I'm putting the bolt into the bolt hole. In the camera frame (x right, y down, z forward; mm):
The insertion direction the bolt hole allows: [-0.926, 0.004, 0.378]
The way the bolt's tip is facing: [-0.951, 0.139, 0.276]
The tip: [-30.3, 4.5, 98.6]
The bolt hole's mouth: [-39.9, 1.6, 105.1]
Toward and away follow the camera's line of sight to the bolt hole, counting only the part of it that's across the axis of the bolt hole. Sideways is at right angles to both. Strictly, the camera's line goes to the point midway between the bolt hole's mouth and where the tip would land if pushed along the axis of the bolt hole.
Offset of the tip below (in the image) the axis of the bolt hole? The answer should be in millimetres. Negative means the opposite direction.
3
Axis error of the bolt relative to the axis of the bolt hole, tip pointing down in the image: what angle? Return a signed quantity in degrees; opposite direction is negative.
8
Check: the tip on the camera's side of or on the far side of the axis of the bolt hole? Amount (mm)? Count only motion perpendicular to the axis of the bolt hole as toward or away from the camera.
2 mm to the camera's side
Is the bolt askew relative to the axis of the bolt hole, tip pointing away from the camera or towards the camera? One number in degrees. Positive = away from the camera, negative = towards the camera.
-6
